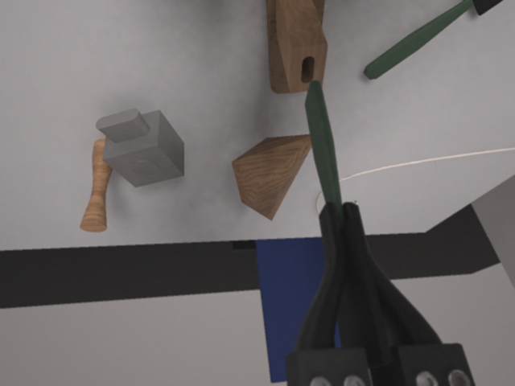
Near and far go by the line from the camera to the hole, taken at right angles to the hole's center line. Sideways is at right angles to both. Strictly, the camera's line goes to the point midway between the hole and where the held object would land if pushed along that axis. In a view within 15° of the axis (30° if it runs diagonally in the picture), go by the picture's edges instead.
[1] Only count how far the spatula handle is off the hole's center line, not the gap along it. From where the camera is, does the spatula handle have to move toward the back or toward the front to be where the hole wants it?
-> back
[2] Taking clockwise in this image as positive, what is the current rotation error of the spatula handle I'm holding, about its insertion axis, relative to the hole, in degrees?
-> +8°
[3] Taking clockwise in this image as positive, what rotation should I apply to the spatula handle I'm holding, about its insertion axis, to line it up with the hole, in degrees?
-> -8°
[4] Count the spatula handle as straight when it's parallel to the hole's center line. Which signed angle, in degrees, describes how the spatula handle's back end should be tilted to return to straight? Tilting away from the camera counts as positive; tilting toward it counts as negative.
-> +4°
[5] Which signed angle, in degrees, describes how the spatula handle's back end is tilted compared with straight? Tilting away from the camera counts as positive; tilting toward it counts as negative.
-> -4°
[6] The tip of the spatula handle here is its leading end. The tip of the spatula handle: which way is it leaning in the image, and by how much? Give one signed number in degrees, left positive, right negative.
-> -3°
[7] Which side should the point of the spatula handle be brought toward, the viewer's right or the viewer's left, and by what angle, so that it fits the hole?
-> The viewer's left, 3°
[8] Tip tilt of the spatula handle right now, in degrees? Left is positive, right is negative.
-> -3°
